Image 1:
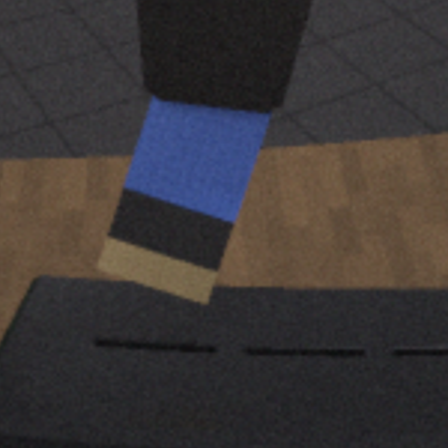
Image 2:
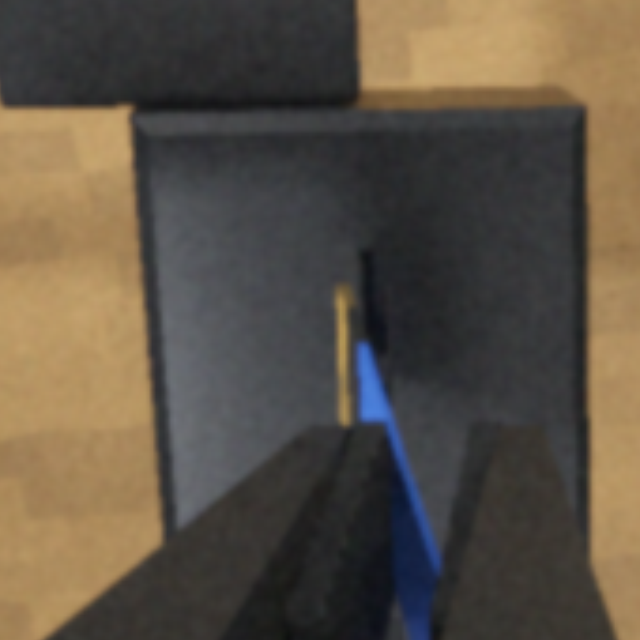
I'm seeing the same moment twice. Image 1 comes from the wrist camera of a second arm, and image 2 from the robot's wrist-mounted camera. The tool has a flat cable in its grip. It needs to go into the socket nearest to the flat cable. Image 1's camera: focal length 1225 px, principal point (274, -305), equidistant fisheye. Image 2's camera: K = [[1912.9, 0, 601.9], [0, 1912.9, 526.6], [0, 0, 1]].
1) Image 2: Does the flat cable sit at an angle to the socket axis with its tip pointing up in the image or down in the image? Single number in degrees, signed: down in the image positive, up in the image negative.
-17
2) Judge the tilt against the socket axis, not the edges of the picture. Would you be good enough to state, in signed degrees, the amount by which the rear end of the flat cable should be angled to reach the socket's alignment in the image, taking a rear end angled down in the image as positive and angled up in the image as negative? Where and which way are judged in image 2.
-17°
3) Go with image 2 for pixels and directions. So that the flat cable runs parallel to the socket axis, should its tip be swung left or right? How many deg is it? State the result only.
right, 8°
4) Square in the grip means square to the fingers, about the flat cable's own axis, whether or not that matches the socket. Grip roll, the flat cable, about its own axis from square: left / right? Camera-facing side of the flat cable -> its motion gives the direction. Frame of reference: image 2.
right
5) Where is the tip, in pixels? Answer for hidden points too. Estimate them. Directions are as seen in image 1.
(151, 285)
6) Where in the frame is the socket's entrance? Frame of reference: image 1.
(156, 345)
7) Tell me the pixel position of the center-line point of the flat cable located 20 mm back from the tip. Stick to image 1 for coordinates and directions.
(207, 120)
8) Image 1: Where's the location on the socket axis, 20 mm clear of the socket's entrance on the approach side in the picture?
(153, 186)
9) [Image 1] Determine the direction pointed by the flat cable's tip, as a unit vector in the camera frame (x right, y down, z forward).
[-0.31, 0.94, -0.16]
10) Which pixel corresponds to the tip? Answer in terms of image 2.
(344, 353)
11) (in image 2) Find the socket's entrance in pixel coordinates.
(376, 329)
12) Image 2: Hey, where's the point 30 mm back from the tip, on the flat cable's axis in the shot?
(412, 564)
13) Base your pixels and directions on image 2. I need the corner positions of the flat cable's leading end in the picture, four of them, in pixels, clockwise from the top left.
(337, 284), (348, 283), (352, 418), (341, 419)
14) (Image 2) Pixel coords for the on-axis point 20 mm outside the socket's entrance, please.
(383, 382)
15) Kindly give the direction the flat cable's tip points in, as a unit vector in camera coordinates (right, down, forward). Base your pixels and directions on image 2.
[-0.26, -0.56, 0.79]
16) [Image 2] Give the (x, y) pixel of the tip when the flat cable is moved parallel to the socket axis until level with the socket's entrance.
(343, 330)
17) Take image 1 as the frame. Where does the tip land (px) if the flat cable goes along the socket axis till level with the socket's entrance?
(153, 356)
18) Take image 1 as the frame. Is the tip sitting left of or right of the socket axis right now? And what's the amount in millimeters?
0 mm
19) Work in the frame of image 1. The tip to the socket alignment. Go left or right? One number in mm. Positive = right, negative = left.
0
